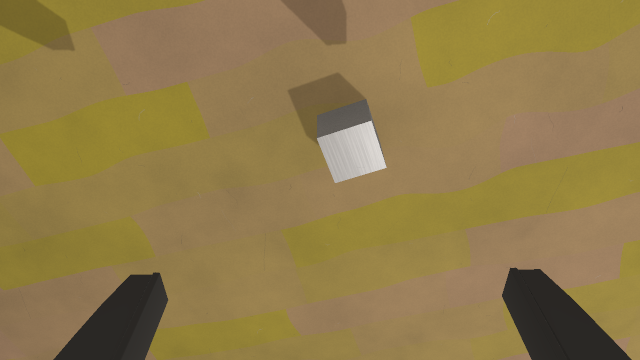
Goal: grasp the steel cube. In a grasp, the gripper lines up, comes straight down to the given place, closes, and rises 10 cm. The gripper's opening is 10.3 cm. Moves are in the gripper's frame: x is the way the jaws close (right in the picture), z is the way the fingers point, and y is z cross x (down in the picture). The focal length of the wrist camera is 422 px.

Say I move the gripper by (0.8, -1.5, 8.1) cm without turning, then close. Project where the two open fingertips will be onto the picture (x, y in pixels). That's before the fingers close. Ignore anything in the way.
(231, 126) and (462, 122)

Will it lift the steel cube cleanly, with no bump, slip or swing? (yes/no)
yes

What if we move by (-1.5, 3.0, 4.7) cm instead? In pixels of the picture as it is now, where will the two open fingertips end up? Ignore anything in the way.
(179, 255) and (416, 251)

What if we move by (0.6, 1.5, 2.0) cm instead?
(208, 275) and (494, 271)

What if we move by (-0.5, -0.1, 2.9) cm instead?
(173, 224) and (461, 219)

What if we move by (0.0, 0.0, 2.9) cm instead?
(189, 226) and (475, 222)
